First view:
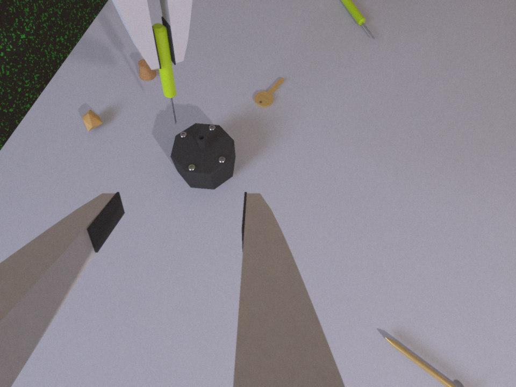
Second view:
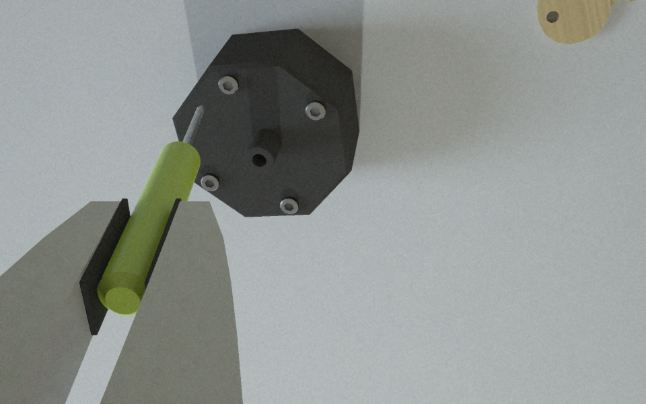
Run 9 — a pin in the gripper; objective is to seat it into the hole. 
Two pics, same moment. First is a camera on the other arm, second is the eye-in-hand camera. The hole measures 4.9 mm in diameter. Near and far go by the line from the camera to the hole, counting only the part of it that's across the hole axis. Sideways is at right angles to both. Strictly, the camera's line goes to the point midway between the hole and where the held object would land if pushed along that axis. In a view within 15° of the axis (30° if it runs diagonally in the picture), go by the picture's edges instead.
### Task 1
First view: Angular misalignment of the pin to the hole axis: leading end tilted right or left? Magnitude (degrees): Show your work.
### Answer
Leading end at (175, 124)
50 mm back along its center line: (167, 80)
If it were straight, that would be at (161, 85)
The difference has a component of 7.8 px right
At about 1.27 px/mm, that's 7.8 / 1.27 = 6.1 mm
Its back end leans asin(6.1 / 50) = 7° that way, so its leading end points left
Answer: Left, 7°
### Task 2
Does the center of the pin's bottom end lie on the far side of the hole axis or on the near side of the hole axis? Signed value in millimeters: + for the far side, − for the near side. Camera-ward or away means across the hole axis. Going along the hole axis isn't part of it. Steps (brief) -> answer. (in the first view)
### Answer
The first view: leading end at (175, 124), hole at (201, 137)
The second view: leading end at (202, 105), hole at (259, 160)
Let g be the gap along the axis, d the offset away from the first view's camera, and s the offset to the right in the first view
s ≈ -19.4 mm
In the first view it looks 17.2 mm out along the axis: 0.59 g + 0.81 d + 0.05 s = 17.2
In the second view it looks -8.3 mm out along the axis: 0.54 g - 0.83 d - 0.16 s = -8.3
Solving: g = 6.3 mm, d = 17.8 mm
Answer: 17.8
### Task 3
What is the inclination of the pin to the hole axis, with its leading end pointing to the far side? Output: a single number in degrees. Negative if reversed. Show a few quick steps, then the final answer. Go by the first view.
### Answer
If it were straight, the pin would be seen about 39° from end-on
It's seen about 44° from end-on
Its back end leans 44 - 39 = 5° to the far side, so its leading end points to the near side
Answer: -5
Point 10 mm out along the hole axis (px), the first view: (199, 131)
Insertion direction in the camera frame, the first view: [-0.02, 0.41, 0.91]
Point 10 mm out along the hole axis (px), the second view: (252, 176)
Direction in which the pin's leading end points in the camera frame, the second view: [0.00, -0.50, 0.86]
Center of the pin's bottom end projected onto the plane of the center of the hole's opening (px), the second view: (207, 97)
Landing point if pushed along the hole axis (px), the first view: (177, 128)
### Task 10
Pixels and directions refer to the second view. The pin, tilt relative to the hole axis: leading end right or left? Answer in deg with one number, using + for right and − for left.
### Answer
-5
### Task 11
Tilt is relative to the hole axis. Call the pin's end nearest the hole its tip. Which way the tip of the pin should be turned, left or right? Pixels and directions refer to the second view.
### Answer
It should be turned to the right.
